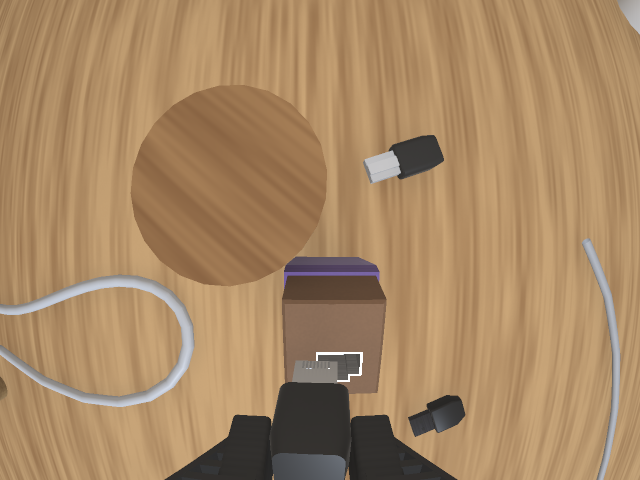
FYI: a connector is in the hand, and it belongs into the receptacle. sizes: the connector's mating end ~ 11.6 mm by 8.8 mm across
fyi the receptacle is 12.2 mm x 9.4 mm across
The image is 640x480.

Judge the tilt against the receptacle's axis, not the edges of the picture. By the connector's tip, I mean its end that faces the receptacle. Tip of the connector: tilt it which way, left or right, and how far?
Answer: 2° to the left
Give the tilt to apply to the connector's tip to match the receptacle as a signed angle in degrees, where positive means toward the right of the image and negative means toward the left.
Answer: -2°
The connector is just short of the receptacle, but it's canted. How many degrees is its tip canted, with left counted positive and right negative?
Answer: -2°
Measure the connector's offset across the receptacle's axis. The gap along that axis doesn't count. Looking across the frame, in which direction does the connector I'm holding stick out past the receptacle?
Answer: To the left.
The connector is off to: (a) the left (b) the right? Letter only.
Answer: a
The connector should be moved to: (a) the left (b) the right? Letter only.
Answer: b
